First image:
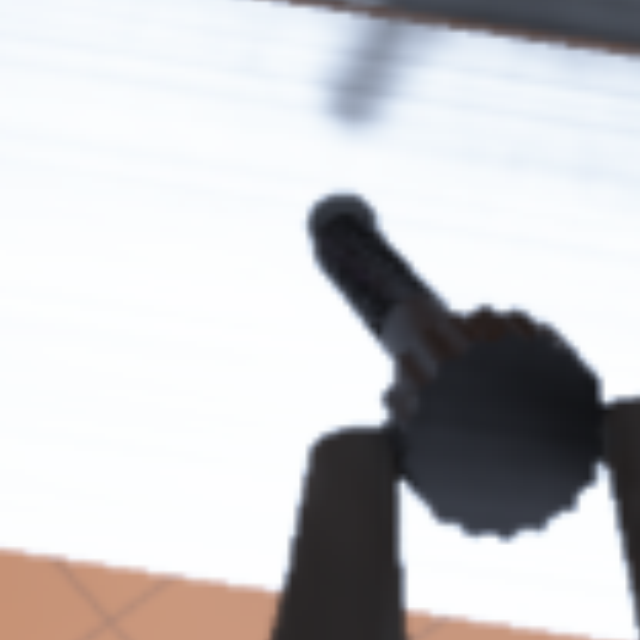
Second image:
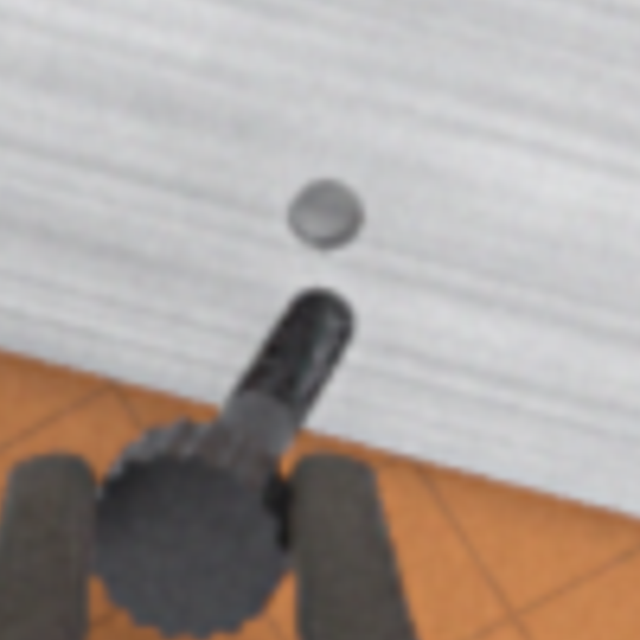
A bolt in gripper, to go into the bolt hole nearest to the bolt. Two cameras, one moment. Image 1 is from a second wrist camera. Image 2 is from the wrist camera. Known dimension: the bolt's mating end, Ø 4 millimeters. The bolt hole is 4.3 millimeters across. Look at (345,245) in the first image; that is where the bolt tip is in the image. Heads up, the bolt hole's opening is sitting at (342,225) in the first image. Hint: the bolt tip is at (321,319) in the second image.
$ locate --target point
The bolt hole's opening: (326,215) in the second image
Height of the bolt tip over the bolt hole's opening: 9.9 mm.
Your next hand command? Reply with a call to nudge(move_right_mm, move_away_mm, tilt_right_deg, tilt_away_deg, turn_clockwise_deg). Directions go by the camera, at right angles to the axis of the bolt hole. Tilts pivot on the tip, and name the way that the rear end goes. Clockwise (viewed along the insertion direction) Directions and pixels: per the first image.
nudge(-0.2, 2.5, -15, 3, 0)
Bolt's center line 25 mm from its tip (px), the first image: (486,412)
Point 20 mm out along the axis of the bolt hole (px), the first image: (337,363)
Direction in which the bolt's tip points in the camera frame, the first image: [-0.24, -0.14, 0.96]
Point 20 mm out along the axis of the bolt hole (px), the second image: (341,348)
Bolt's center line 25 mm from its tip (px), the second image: (199,518)
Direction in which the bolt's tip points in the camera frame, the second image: [0.26, -0.35, 0.90]
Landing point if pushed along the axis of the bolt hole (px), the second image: (314,255)
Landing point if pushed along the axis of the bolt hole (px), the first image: (347,185)
